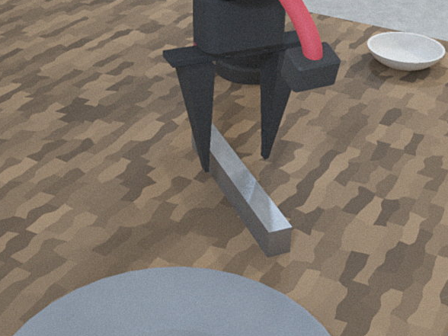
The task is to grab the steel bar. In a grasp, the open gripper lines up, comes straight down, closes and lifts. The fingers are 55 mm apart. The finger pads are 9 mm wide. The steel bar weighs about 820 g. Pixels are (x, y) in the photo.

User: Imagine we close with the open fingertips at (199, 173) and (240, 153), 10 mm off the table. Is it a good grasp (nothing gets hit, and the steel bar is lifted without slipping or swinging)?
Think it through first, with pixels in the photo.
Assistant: Way in: clear.
The fingers overlap it by 17 mm from their tips.
Width at the pads: 25 mm
Once gripped, the pads press on it about 20° from head-on.
Weight: about 820 g
Center of mass: (236, 182), 40 mm horizontally from the middle of where it's gripped
That's more twist than the pads can resist.
Answer: No
